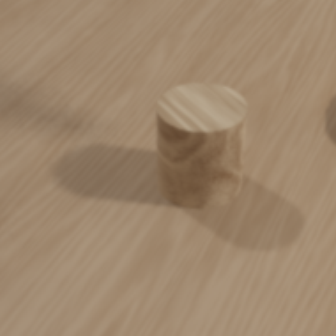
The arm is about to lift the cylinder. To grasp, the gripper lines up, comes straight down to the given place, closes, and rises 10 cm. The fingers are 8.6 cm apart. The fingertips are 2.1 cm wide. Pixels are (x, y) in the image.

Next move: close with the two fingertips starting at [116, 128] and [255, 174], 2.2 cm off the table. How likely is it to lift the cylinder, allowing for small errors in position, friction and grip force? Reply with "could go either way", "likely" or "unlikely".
likely
